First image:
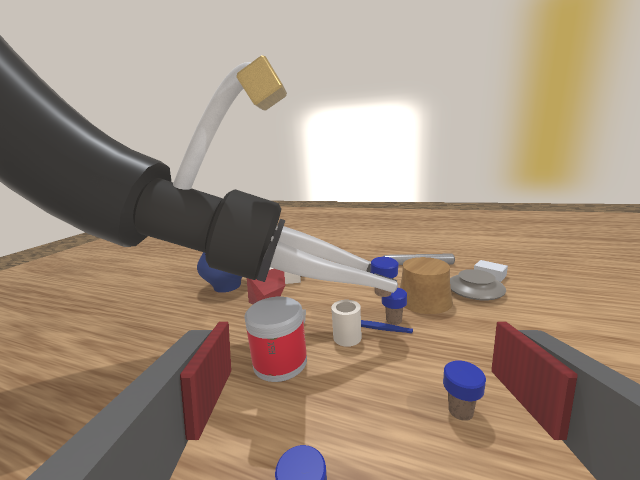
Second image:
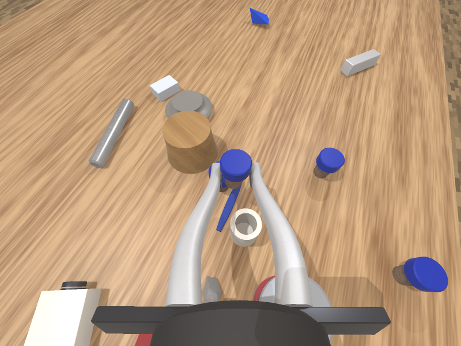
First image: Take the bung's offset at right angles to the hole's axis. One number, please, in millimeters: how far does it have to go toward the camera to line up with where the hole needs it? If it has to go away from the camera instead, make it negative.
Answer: +15.7 mm

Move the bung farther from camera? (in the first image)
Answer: No

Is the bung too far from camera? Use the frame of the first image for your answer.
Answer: Yes

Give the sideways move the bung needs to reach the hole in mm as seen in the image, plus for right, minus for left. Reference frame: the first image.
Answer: -34.1 mm

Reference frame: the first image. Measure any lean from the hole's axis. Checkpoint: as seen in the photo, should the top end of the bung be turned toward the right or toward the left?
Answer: left
